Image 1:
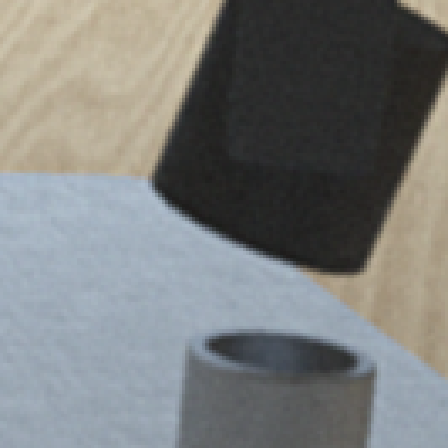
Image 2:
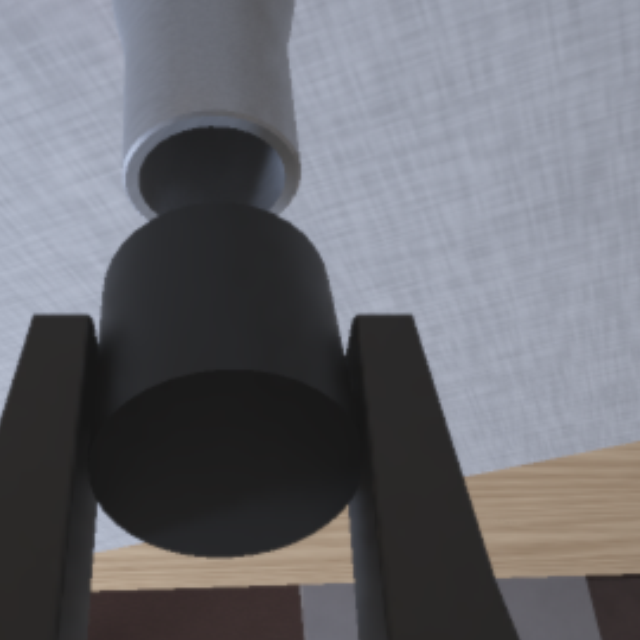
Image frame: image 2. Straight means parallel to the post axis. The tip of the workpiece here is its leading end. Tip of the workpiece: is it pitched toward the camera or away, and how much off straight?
Away, 16°

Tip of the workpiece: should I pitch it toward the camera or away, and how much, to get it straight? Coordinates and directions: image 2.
Toward, 16°

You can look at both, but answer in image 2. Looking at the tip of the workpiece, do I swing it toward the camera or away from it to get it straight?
Toward

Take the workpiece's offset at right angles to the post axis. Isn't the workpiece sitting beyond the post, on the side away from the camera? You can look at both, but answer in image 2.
Yes

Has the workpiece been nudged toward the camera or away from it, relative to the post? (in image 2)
Away from it
